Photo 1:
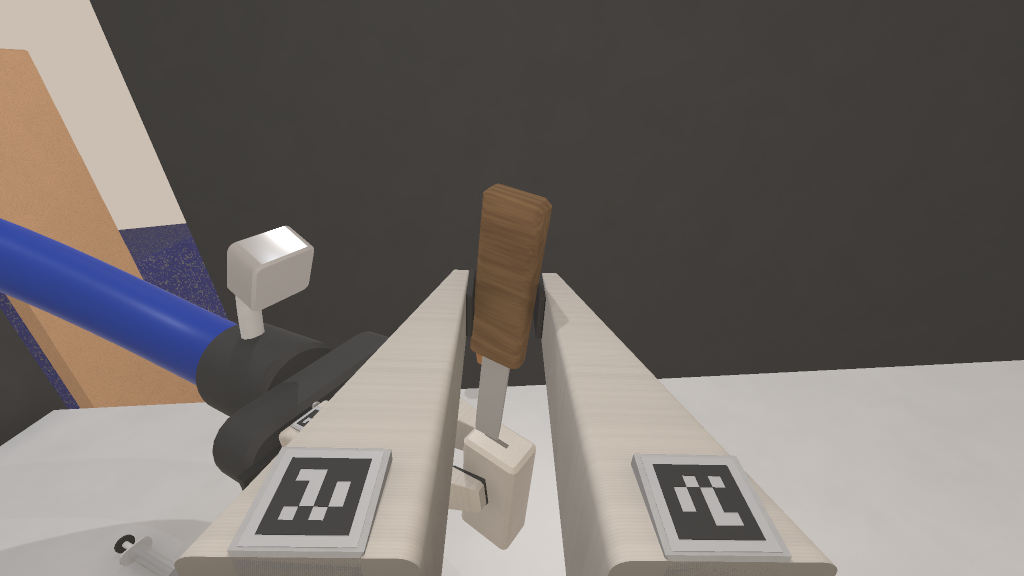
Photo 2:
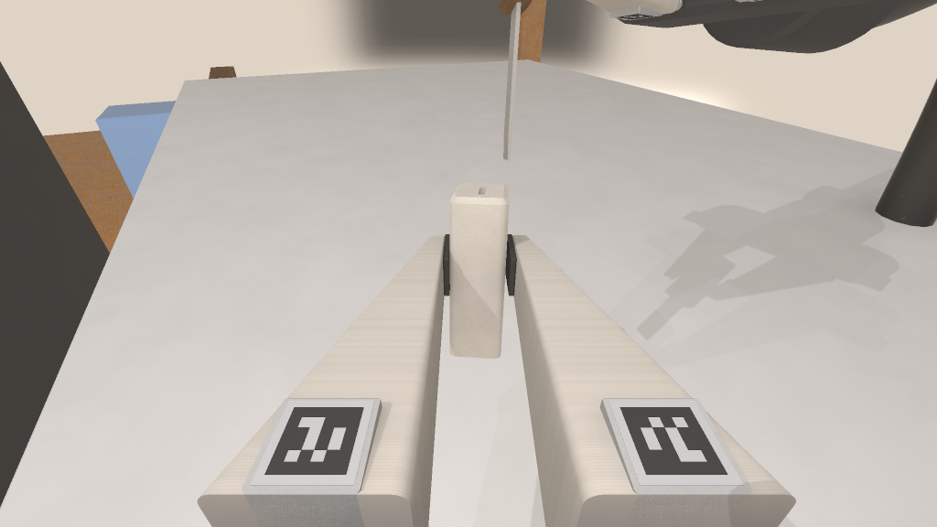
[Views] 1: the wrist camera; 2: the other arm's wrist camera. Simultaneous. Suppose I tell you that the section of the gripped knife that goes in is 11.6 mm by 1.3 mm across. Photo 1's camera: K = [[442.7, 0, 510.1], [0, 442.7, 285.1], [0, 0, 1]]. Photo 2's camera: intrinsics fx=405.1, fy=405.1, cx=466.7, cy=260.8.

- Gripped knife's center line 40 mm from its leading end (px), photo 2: (514, 29)
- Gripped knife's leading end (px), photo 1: (486, 434)

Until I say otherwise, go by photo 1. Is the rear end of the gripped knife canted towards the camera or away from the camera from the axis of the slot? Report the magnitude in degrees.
Towards, 3°

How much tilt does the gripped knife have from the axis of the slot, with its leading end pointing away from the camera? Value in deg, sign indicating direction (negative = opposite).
3

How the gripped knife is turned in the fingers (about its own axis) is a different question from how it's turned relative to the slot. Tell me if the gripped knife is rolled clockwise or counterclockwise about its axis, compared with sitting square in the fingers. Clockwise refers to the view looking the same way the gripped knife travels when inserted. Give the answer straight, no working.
Clockwise
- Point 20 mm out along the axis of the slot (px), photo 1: (499, 409)
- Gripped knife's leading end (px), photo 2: (506, 159)
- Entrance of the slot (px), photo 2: (482, 190)
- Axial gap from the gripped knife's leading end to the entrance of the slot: 11.1 mm
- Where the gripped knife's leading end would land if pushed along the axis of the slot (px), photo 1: (485, 451)
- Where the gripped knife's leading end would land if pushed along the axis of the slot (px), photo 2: (504, 191)

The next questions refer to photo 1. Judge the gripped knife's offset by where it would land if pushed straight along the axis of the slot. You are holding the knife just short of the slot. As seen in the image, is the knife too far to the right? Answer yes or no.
No

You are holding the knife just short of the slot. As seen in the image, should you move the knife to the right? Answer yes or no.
Yes
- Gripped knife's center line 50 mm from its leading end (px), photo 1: (497, 348)

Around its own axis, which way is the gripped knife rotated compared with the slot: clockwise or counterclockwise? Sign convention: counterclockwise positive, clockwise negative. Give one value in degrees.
7

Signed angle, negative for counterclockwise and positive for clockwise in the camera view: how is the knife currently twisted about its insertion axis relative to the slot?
-7°

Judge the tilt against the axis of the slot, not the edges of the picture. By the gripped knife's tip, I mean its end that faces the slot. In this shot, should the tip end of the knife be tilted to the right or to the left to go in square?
It should be tilted to the right.

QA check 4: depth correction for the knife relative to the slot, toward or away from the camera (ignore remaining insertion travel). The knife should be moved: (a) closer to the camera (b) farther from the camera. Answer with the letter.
b

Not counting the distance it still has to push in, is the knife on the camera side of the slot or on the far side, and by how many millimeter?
On the camera side, 6.5 mm.
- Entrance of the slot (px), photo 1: (496, 440)

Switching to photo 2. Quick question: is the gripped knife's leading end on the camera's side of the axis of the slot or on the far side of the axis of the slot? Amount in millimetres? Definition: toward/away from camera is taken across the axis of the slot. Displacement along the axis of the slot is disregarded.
Camera's side, 0.5 mm
